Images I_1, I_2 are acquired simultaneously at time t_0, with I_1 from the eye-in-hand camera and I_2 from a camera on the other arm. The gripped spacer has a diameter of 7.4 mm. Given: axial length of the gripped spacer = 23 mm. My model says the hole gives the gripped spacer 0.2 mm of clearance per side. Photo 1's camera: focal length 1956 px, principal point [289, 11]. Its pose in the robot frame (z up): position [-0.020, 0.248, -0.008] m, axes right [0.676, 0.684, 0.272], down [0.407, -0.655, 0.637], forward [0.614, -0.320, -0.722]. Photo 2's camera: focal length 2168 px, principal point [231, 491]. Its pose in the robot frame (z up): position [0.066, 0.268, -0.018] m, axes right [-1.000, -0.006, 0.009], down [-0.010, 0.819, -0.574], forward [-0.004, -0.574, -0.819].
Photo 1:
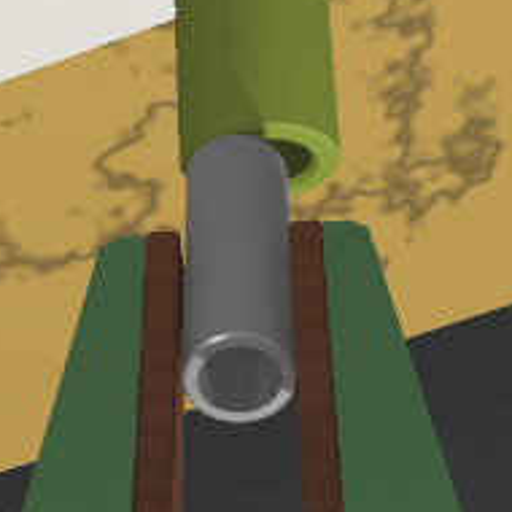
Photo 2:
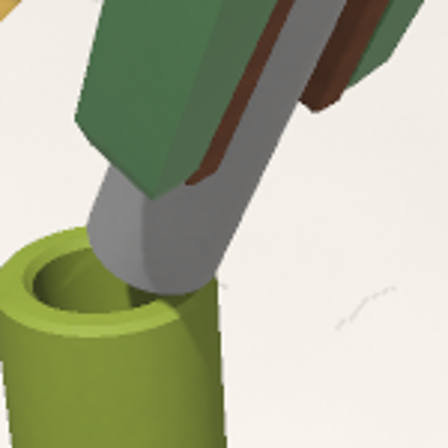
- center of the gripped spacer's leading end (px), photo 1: [236, 176]
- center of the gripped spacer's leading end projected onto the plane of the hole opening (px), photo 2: [156, 272]
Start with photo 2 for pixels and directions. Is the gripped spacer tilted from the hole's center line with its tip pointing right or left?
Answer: left
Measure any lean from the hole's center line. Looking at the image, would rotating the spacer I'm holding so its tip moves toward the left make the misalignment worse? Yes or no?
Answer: Yes
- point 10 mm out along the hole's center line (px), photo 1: [267, 289]
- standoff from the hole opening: 2 mm
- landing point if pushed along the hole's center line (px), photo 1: [235, 153]
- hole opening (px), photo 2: [103, 272]
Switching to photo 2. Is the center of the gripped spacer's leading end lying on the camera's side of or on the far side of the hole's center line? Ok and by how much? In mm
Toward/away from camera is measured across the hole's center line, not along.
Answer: 0 mm
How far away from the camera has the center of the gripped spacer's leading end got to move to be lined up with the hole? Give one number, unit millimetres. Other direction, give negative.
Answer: 0
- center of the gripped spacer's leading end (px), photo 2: [154, 240]
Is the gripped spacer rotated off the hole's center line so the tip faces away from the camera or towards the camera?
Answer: away
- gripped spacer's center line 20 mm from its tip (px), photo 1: [239, 353]
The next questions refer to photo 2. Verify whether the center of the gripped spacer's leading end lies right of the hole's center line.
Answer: yes
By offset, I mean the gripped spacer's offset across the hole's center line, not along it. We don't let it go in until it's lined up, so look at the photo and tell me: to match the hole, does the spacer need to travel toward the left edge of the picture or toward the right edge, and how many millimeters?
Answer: Toward the left edge, 3 mm
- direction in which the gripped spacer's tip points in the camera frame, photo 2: [-0.32, 0.57, 0.76]
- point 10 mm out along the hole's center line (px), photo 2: [88, 100]
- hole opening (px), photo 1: [260, 166]
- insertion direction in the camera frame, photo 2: [0.05, 0.82, 0.57]
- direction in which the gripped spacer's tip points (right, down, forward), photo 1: [-0.03, -0.50, 0.87]
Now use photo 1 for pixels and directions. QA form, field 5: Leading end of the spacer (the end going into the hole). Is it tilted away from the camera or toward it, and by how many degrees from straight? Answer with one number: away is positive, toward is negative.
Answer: 28°
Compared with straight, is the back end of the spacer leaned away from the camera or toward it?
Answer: Toward the camera
